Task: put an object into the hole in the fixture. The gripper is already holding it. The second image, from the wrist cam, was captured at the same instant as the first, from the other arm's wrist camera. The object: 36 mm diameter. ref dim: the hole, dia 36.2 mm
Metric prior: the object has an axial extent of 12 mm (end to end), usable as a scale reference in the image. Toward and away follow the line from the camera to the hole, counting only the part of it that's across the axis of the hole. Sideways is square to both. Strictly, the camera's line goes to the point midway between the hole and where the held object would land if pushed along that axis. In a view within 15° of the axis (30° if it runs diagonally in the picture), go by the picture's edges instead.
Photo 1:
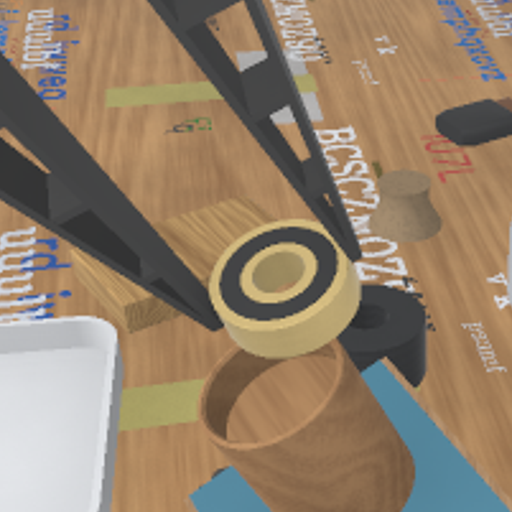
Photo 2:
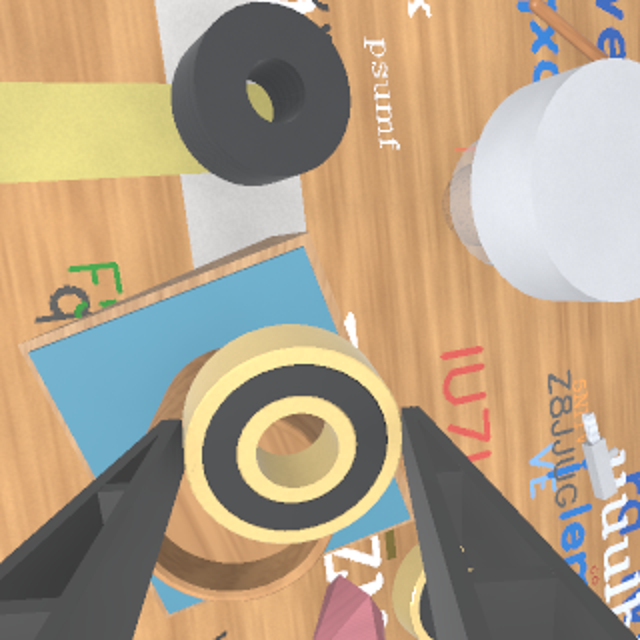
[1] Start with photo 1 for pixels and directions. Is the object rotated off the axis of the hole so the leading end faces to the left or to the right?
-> Left

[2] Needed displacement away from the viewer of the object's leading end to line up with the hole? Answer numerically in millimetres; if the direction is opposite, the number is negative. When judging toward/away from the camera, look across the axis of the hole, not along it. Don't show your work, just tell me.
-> -14.7

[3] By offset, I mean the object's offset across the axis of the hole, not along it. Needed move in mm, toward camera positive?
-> 14.7 mm

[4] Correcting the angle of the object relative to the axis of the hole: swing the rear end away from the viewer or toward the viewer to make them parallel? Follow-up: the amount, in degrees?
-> 9° away

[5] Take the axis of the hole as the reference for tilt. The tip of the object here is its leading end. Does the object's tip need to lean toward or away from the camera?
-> It needs to lean toward the camera.

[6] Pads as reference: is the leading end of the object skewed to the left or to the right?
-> Left

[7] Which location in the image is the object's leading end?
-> (292, 301)

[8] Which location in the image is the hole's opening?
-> (269, 381)

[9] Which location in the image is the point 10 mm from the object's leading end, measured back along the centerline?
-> (280, 276)

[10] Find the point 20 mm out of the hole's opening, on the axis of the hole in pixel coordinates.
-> (230, 330)

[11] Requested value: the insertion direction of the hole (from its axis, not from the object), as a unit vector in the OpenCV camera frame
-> [0.30, 0.60, 0.74]

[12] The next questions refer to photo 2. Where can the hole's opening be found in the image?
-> (232, 509)

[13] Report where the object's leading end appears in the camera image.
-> (287, 420)

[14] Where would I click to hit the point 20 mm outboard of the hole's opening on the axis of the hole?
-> (225, 563)

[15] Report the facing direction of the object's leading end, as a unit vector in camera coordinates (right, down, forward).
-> [-0.26, -0.38, 0.89]

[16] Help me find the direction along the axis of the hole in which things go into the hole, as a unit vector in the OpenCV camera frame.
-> [-0.13, -0.28, 0.95]

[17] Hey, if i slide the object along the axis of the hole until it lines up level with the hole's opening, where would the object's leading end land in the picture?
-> (286, 411)

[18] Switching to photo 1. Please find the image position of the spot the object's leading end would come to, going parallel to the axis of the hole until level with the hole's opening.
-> (301, 315)
